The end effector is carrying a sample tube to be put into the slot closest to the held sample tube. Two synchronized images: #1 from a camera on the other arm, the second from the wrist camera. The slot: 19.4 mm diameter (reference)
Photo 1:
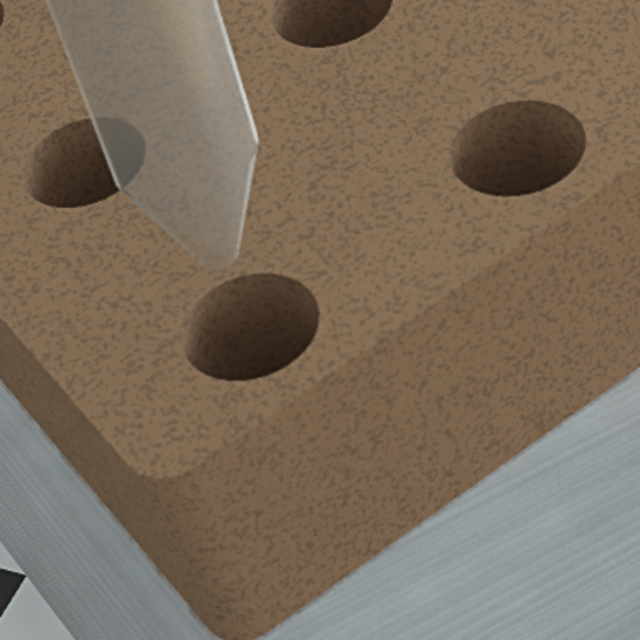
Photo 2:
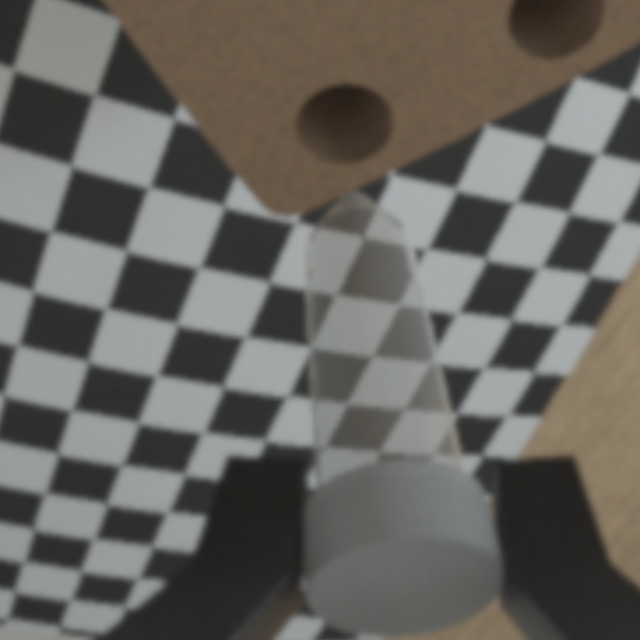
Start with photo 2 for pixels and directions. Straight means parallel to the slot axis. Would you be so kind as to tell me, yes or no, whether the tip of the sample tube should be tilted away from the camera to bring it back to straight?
No
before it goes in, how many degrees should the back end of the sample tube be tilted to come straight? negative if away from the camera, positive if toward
-7°
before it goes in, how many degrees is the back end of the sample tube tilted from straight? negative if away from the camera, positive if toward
+7°
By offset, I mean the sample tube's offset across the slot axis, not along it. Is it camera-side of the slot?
No.
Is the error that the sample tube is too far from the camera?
Yes
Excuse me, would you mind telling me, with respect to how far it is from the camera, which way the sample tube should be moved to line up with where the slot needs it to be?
Nearer the camera
